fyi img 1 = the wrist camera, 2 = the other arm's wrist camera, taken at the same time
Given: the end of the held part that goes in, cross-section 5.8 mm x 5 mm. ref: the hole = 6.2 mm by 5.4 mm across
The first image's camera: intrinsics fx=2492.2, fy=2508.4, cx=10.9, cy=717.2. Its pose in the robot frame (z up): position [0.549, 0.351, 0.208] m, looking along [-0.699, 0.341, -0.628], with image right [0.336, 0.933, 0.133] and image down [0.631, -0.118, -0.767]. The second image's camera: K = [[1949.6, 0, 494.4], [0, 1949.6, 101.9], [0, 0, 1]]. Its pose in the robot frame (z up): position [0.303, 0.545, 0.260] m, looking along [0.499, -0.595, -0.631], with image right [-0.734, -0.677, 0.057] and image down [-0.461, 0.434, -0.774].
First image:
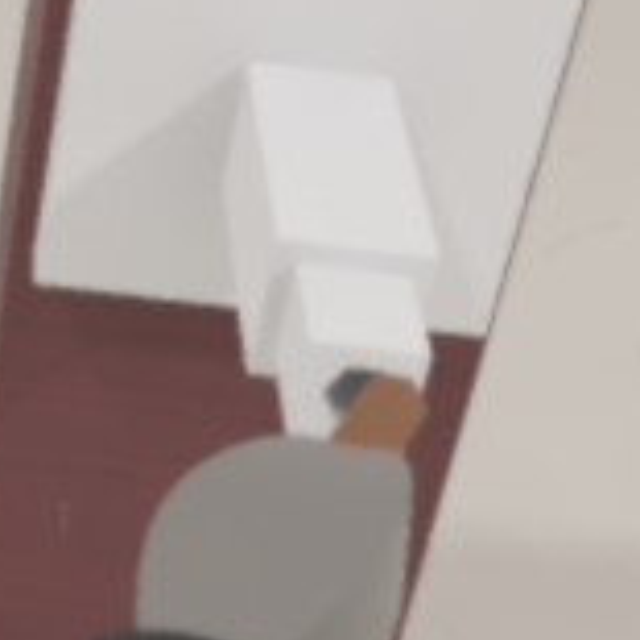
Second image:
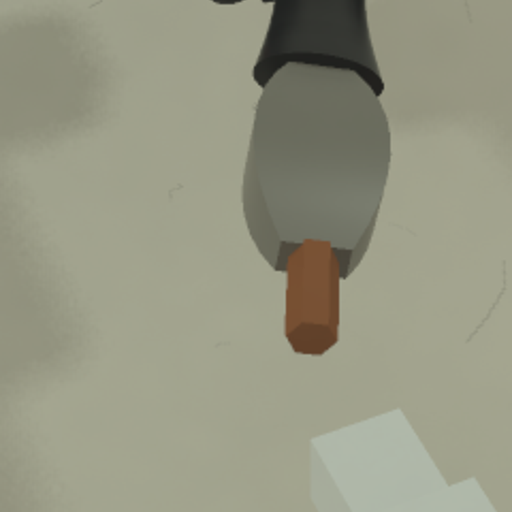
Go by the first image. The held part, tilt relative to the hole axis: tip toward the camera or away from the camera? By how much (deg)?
11° away
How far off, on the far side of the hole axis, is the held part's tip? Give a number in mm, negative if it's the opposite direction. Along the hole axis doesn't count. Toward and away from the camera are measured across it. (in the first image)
-6
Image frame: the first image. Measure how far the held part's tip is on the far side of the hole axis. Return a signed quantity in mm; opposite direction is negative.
-6
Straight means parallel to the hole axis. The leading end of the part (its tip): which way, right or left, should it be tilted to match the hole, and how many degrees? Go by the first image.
Left, 22°
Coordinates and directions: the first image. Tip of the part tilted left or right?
Right
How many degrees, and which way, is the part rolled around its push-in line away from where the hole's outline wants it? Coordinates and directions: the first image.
9° counterclockwise.
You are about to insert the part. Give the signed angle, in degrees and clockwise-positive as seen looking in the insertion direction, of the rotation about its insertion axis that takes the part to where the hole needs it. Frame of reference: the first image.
+9°
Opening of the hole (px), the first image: (358, 396)
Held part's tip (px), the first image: (393, 402)
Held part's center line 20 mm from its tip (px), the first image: (310, 523)
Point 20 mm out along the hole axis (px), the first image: (386, 538)
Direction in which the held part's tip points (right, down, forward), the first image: [0.41, -0.52, 0.75]
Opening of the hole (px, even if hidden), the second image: (354, 453)
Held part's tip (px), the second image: (311, 339)
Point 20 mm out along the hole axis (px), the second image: (280, 326)
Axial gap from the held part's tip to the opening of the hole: 11 mm
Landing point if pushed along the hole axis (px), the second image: (354, 411)
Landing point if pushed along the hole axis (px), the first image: (377, 328)
